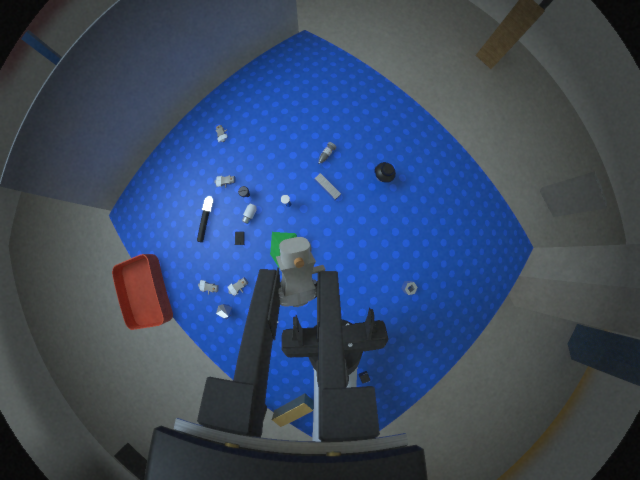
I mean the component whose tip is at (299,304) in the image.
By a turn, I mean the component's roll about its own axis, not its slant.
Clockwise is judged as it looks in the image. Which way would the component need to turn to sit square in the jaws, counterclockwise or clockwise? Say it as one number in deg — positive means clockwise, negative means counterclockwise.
21
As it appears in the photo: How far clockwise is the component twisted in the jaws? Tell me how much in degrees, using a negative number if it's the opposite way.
-21
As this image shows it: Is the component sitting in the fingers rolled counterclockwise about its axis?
yes
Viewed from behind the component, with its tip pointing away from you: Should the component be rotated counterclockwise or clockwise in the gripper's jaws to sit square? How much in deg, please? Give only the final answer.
clockwise, 21°
